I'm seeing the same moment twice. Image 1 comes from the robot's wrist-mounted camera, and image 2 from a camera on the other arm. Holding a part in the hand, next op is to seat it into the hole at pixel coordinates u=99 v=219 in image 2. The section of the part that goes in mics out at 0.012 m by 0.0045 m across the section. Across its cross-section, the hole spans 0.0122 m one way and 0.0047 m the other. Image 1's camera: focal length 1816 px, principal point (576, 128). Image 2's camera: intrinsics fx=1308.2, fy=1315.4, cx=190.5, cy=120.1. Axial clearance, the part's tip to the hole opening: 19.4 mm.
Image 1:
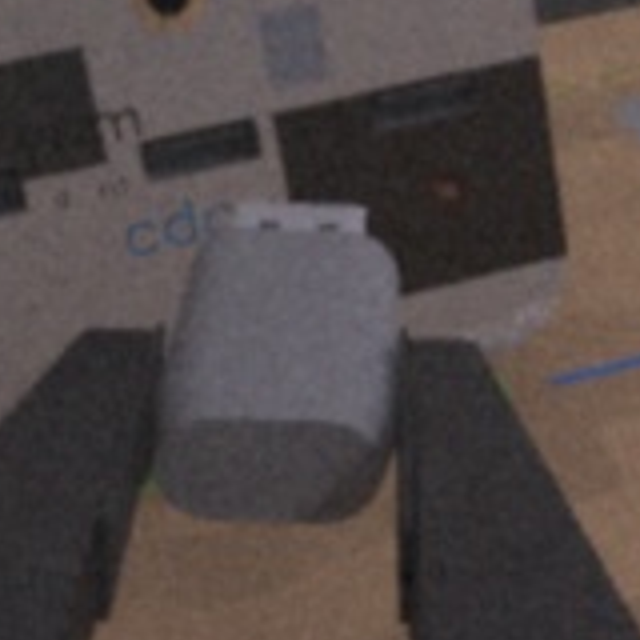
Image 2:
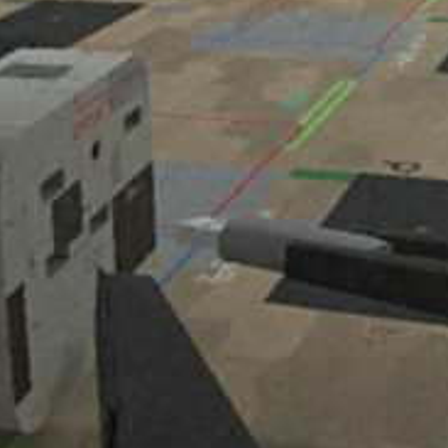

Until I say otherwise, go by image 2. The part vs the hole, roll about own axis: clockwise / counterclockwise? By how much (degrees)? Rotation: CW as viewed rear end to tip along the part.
Clockwise, 12 degrees

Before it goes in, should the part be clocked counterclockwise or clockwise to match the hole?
counterclockwise

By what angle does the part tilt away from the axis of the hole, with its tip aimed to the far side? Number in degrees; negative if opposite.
11

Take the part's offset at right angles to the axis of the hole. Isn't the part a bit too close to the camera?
No

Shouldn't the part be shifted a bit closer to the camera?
Yes

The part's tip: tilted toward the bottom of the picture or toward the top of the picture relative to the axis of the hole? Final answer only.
Up

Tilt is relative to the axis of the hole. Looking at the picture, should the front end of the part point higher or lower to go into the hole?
lower
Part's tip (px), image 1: (300, 225)
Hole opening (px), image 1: (201, 150)
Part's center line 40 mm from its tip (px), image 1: (274, 427)
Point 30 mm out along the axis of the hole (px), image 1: (238, 249)
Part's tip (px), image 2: (189, 229)
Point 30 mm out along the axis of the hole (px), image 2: (224, 230)
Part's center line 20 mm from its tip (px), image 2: (267, 243)
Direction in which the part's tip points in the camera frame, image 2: [-0.87, -0.12, 0.48]
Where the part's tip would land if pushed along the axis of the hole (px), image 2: (110, 222)
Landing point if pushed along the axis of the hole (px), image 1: (271, 164)

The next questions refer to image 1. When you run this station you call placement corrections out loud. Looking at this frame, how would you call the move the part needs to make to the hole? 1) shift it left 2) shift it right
1

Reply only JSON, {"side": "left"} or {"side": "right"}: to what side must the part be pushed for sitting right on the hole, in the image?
{"side": "left"}
